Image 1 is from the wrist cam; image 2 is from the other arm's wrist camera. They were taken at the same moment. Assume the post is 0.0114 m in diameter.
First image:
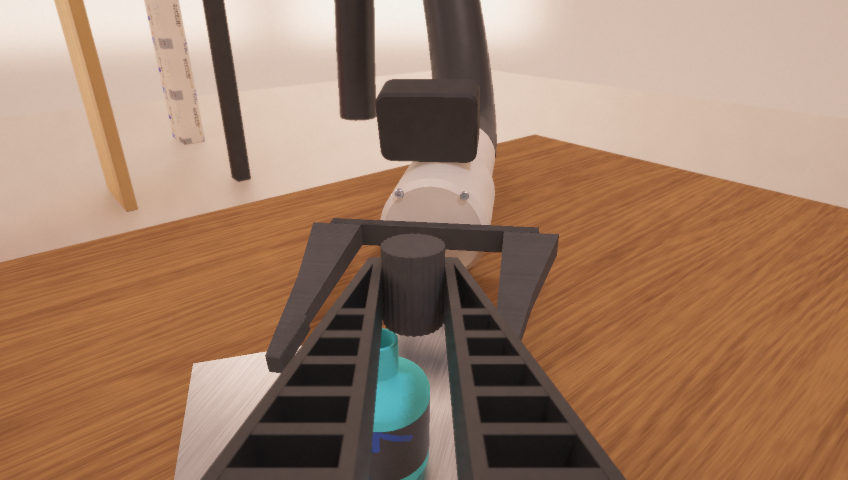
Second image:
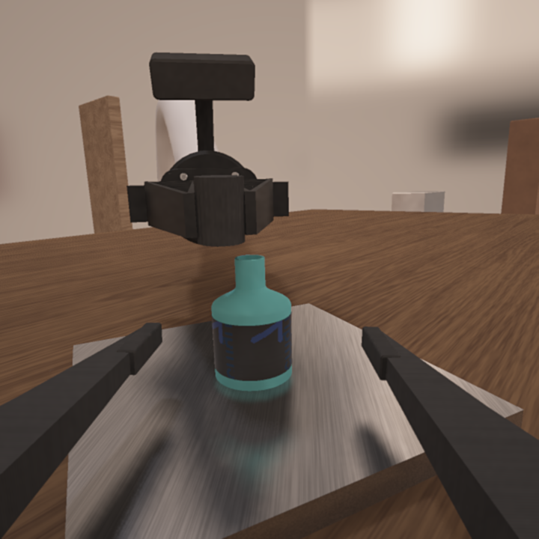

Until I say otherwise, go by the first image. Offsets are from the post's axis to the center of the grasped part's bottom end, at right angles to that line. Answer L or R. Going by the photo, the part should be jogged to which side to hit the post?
L

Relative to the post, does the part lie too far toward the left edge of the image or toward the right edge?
It lies too far toward the right edge.

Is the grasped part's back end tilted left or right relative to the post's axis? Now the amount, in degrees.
0°

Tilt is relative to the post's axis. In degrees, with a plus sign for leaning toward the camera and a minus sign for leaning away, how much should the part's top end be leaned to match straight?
+4°

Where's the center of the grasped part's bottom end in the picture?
[413, 320]

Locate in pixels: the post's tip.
[378, 338]

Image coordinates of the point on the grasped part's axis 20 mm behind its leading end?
[412, 257]

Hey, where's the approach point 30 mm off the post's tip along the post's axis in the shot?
[375, 248]

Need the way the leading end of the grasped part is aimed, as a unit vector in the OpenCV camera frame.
[0.01, 0.92, 0.39]

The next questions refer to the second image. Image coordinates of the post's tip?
[249, 257]

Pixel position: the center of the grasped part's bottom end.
[221, 241]

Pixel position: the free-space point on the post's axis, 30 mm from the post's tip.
[246, 176]

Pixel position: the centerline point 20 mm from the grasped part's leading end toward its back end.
[219, 186]

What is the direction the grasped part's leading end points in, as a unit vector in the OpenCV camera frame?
[0.01, 0.96, 0.28]

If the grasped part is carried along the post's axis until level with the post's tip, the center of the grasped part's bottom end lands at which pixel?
[222, 258]

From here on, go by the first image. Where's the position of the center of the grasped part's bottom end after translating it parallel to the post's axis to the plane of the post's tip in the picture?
[413, 338]

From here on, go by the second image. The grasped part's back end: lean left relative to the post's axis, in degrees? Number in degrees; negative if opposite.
-1
